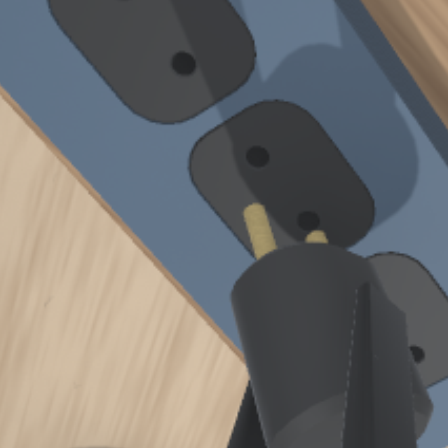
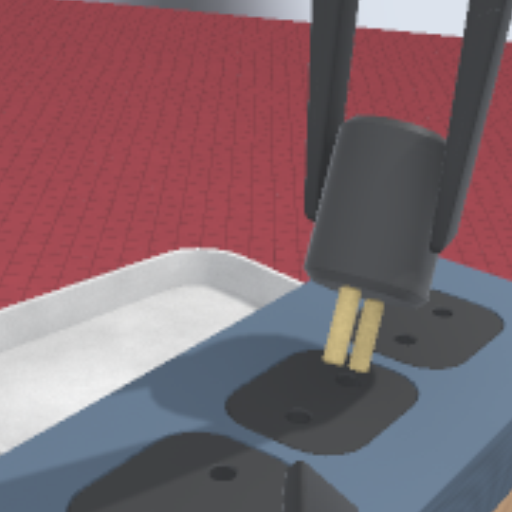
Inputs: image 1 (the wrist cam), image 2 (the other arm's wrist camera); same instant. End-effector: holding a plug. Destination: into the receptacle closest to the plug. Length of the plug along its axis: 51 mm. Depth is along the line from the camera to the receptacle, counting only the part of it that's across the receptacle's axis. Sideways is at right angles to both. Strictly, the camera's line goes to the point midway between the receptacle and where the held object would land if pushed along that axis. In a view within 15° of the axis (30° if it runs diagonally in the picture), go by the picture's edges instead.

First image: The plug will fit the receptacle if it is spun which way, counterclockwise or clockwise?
clockwise

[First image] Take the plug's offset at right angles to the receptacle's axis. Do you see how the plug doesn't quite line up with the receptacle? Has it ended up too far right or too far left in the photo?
It's ended up too far right.

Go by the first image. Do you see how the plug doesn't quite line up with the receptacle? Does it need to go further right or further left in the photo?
It needs to go further left.

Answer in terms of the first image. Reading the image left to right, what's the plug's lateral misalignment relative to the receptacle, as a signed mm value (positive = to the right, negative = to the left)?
+2.7 mm

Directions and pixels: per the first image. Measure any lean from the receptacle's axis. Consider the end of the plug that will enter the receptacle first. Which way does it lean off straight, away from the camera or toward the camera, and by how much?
Toward the camera, 13°

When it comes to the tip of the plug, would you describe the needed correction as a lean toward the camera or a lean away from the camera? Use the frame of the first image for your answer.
Away

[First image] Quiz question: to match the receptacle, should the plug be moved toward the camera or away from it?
Toward it

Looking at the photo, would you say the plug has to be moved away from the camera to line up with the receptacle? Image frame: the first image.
No

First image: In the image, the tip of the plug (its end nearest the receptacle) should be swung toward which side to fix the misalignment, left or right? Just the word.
right

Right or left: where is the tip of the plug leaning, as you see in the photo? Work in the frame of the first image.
left

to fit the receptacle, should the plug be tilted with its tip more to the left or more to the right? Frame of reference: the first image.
right
